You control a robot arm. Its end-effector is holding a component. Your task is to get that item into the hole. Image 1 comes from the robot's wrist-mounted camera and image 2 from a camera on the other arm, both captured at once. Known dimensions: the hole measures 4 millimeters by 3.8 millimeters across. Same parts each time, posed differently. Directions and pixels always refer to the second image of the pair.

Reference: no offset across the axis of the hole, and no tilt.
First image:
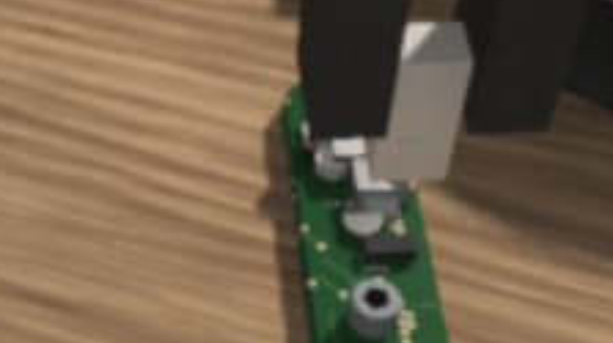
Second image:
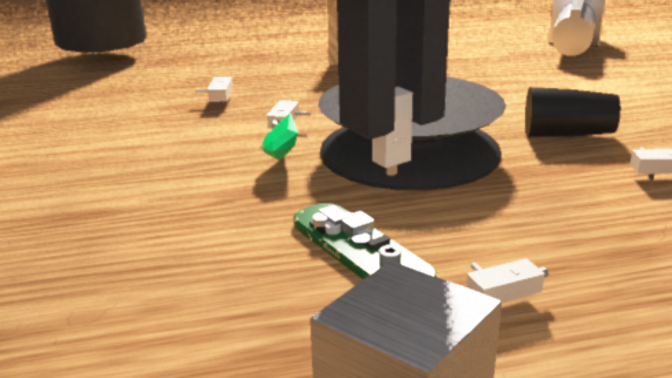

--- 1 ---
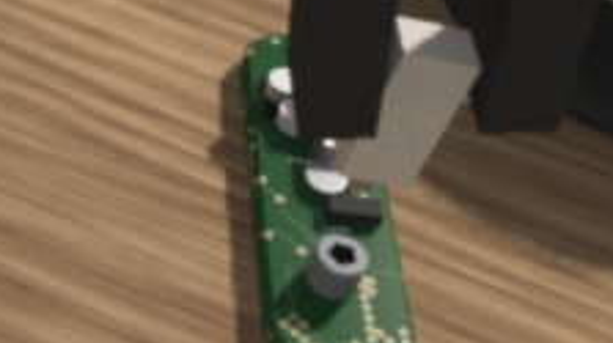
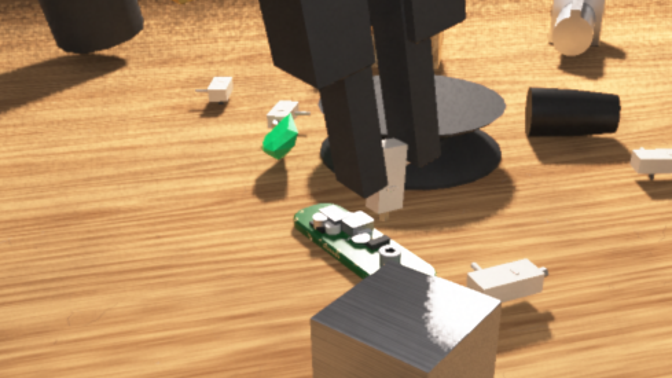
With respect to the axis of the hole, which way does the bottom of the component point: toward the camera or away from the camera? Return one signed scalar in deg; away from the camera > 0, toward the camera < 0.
-3
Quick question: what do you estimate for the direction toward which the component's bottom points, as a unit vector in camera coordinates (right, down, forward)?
[-0.05, 0.90, 0.44]

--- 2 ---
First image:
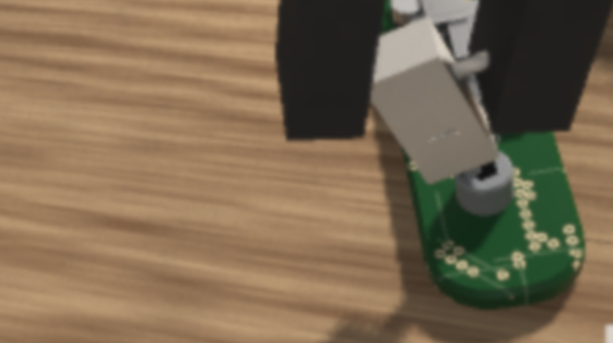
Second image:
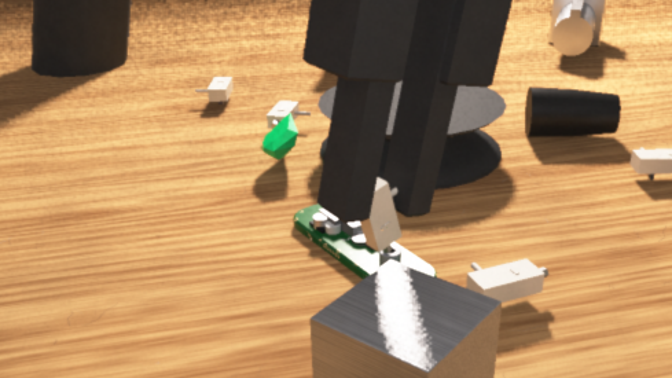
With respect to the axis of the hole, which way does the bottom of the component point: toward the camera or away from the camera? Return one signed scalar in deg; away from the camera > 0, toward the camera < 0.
+10
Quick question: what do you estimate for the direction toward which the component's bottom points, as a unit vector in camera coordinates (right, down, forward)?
[0.23, 0.76, 0.60]

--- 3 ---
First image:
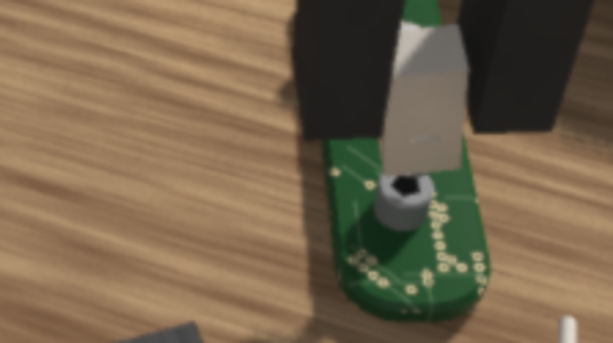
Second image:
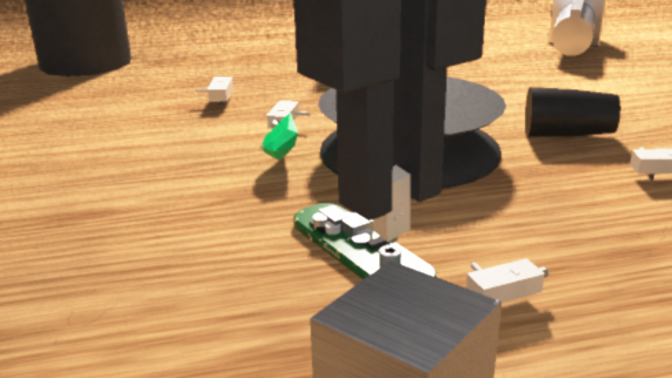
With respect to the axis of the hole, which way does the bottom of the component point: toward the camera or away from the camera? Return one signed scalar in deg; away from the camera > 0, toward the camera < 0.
+10
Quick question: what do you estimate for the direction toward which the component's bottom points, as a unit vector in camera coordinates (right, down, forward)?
[0.05, 0.78, 0.62]

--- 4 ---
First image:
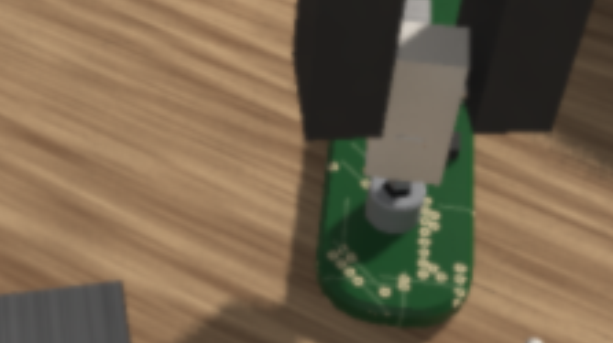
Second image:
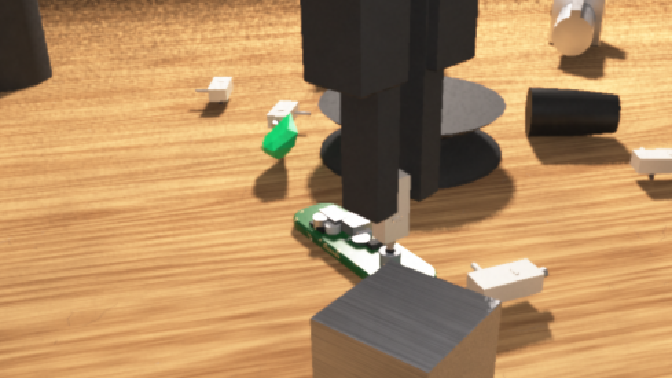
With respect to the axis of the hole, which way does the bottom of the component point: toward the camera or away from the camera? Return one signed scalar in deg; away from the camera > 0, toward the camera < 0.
0
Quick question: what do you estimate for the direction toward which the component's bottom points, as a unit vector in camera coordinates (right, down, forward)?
[0.01, 0.88, 0.48]
